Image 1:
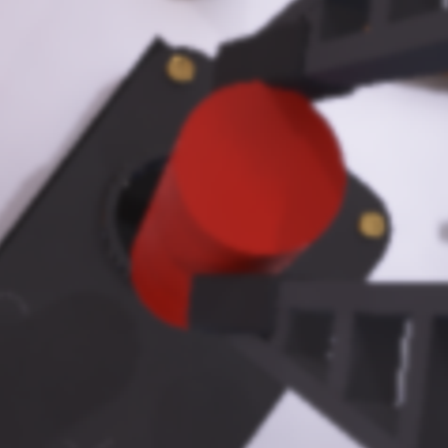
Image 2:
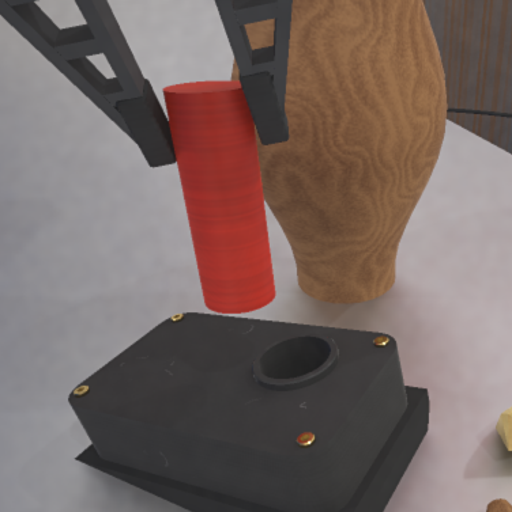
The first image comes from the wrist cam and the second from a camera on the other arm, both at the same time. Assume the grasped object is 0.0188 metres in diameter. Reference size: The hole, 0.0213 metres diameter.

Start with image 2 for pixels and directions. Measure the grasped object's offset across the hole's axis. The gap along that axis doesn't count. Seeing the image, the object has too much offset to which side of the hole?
The left

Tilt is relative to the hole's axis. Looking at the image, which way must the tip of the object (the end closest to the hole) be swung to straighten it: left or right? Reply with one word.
right

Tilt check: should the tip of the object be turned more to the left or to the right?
right

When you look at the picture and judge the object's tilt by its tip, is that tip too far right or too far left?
The tip is too far left.
